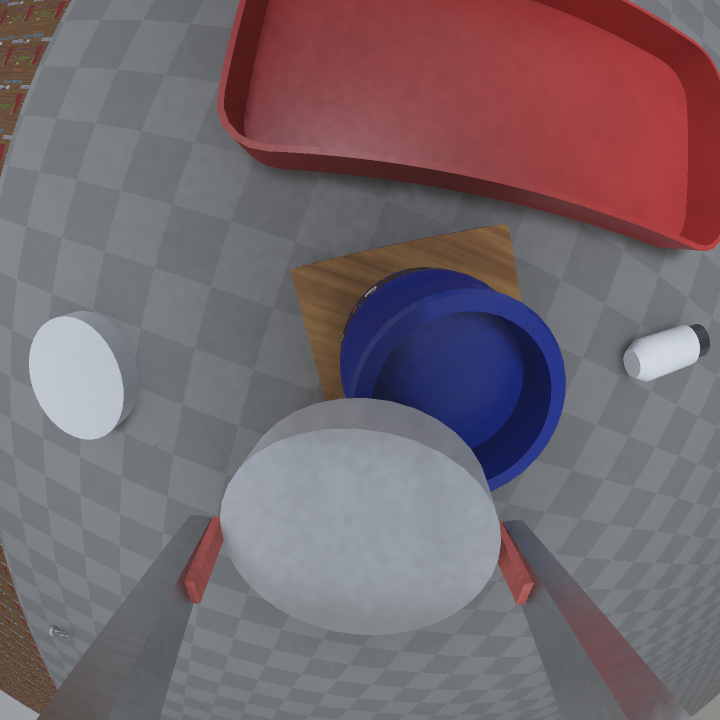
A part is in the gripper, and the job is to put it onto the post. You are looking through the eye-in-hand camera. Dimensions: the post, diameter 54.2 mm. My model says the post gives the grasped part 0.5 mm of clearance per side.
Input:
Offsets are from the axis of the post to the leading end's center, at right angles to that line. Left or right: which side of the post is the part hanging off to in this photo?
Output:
left
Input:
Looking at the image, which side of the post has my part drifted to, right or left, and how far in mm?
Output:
Left, 30 mm
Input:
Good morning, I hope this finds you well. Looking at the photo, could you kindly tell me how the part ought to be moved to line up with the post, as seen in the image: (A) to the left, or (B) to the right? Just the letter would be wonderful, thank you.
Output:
B
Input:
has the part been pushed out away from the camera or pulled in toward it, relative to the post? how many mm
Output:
pushed out away from the camera, 16 mm
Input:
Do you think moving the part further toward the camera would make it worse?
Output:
No
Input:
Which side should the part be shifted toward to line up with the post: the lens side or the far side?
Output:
the lens side
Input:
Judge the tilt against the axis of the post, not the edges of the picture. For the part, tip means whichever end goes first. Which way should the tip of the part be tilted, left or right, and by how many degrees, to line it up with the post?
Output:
Left, 7.9 degrees
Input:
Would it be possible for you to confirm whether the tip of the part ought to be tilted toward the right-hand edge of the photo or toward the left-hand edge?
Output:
It ought to be tilted toward the left-hand edge.
